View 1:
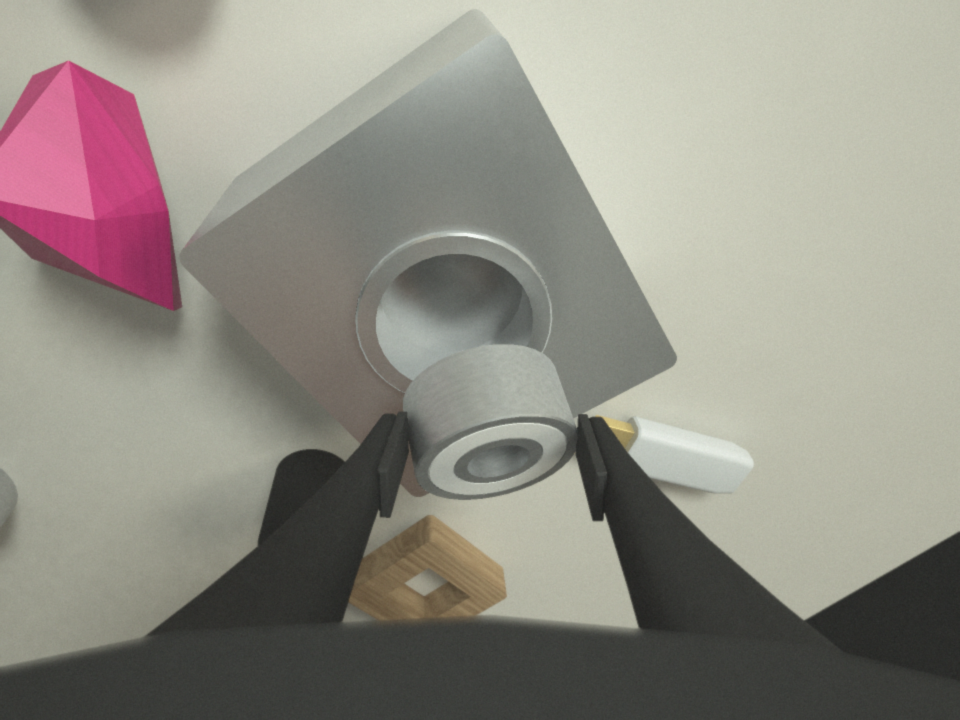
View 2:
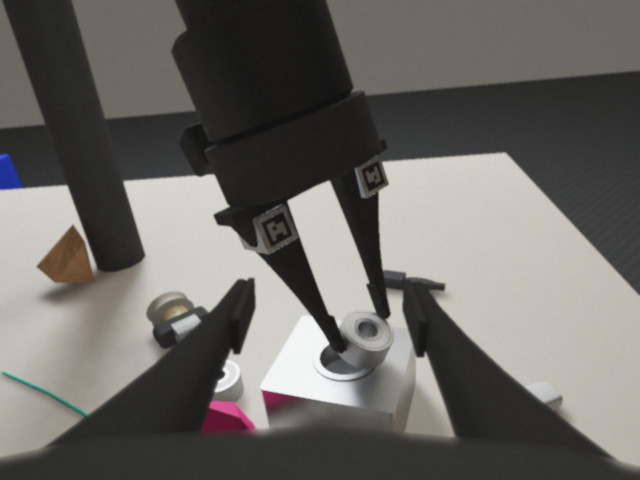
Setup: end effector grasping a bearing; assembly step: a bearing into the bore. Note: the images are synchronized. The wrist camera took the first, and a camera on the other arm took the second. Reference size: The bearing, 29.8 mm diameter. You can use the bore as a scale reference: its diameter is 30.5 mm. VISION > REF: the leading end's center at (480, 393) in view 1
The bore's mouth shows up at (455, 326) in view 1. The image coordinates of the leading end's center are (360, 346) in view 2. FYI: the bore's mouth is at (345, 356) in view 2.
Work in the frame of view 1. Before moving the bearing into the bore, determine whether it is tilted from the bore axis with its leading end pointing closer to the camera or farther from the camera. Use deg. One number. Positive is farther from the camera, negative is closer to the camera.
-21
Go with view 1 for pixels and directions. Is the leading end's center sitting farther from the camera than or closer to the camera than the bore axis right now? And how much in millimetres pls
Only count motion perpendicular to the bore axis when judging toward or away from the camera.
9.6 mm farther
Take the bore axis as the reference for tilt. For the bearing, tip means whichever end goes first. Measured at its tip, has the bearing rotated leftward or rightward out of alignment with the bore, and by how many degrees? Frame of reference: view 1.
Leftward, 6°
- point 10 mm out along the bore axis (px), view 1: (458, 354)
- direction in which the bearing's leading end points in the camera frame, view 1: [-0.22, -0.79, 0.58]
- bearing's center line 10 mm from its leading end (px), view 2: (365, 334)
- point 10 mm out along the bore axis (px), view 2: (343, 342)
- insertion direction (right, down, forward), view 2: [0.10, 0.89, 0.45]
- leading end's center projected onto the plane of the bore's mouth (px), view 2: (361, 360)
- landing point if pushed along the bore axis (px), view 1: (476, 364)
